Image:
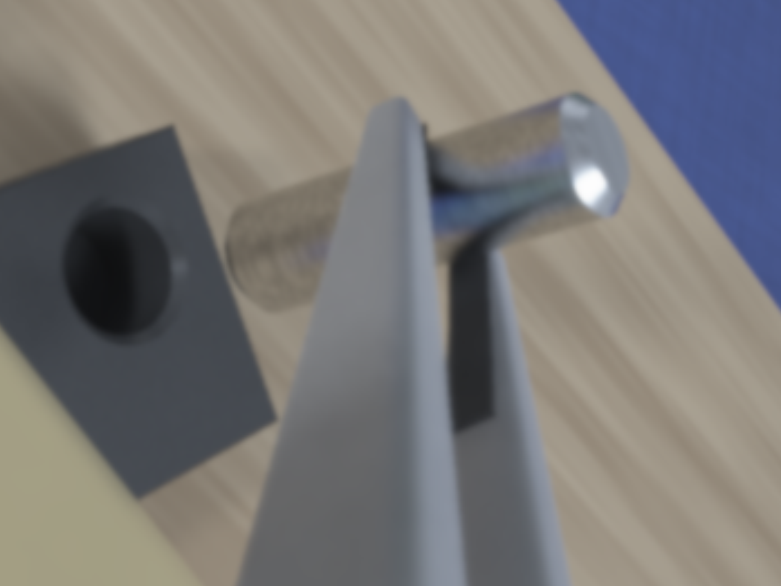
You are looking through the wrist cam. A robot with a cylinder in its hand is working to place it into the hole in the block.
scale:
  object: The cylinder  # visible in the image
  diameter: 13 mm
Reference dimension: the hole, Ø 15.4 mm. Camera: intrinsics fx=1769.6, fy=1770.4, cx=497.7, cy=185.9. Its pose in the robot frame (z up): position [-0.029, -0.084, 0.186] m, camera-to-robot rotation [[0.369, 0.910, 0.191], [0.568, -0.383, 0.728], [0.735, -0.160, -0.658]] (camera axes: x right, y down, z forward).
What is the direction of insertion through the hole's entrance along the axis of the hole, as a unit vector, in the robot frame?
[0.00, 0.00, -1.00]

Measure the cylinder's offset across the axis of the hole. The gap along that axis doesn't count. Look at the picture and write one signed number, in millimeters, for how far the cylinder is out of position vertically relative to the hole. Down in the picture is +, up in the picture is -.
+1.9 mm

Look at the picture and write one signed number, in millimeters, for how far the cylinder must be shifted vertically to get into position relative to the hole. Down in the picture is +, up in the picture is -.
-1.9 mm

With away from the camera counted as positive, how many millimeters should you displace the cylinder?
-1.1 mm

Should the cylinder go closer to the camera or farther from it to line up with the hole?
Closer

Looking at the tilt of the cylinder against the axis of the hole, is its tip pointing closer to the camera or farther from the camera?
Closer

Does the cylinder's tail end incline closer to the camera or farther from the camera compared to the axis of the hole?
Farther

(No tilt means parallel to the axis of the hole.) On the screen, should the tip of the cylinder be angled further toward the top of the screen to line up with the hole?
Yes

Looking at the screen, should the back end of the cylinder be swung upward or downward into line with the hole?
downward

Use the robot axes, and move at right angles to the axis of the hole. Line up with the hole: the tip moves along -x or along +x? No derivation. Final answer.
-x

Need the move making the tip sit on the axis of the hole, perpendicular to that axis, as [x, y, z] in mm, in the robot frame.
[-2.1, -0.6, 0.0]

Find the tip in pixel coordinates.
(251,260)

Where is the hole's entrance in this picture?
(126,269)

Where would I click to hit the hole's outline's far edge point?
(177,259)

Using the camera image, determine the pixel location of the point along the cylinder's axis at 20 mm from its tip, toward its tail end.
(403,212)

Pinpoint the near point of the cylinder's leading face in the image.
(227,264)

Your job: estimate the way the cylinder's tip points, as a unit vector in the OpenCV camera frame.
[-0.86, 0.27, 0.43]

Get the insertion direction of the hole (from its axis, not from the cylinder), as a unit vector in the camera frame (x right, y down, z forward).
[-0.74, 0.16, 0.66]

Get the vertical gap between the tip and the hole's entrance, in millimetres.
20.9

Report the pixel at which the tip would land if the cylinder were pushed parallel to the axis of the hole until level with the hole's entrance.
(137,283)
